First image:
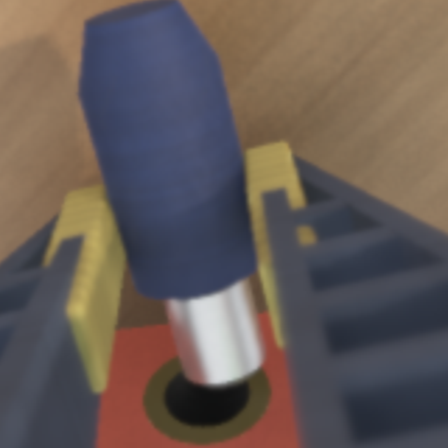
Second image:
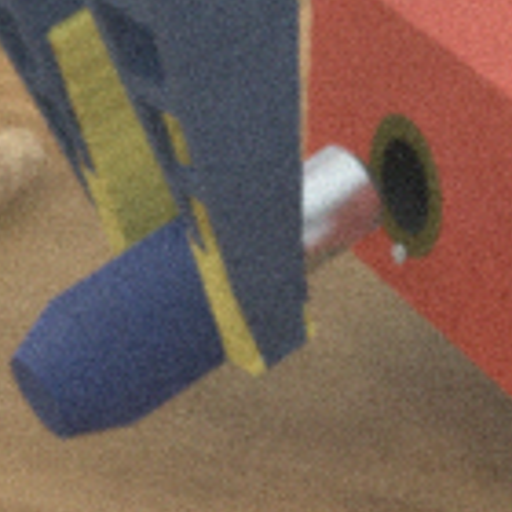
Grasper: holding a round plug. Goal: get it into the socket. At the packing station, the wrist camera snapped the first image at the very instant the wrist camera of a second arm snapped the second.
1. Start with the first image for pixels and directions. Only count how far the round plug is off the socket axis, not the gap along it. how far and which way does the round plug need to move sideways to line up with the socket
3 mm left
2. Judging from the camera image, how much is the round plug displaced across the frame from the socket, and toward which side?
3 mm toward the right
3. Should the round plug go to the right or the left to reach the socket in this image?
The left
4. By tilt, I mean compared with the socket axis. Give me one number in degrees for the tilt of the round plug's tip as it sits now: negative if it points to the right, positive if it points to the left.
-7°
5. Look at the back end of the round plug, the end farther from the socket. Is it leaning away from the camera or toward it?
Away
